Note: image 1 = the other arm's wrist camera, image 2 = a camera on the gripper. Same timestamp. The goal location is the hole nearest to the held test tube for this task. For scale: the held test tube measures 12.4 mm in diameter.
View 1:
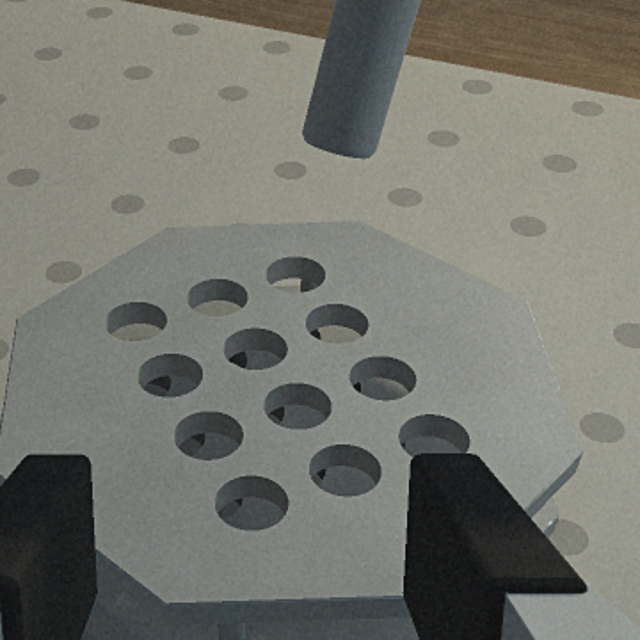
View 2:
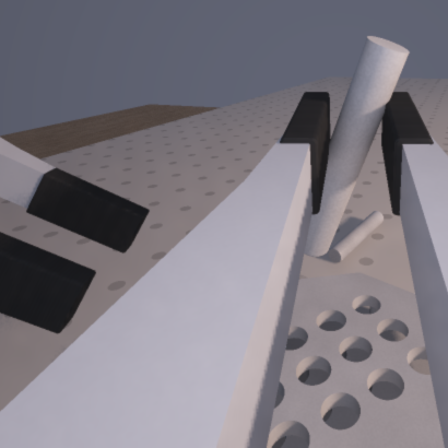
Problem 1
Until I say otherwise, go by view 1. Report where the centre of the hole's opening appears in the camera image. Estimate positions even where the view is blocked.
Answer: (297,405)

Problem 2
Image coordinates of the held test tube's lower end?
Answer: (337,147)

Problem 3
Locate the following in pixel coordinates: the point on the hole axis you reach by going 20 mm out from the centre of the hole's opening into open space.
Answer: (302,327)

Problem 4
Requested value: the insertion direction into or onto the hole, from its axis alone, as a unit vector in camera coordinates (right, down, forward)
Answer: [0.03, 0.64, 0.77]

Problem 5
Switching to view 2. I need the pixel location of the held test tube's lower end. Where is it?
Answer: (311,244)

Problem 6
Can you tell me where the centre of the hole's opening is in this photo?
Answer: (313,370)

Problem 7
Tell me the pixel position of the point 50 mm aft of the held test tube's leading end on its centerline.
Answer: (358,121)

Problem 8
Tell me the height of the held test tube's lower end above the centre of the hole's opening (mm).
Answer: 56.1 mm

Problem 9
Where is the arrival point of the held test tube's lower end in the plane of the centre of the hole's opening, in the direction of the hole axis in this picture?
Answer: (315,378)

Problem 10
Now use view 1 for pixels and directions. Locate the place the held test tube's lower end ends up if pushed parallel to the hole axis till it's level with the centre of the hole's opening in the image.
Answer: (316,403)

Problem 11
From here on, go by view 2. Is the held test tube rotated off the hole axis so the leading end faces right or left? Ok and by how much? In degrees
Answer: Left, 18°

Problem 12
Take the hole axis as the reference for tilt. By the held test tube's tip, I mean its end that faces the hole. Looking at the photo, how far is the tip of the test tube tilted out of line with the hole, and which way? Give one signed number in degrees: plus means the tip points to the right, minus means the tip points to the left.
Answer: -18°

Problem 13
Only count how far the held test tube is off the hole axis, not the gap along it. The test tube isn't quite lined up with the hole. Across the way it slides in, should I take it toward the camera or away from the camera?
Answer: away

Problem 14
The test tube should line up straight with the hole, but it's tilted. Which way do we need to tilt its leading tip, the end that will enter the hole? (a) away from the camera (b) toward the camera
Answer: b

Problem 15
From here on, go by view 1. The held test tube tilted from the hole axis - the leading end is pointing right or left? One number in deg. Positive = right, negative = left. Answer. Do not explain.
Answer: -12

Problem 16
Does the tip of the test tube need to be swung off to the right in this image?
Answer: Yes.
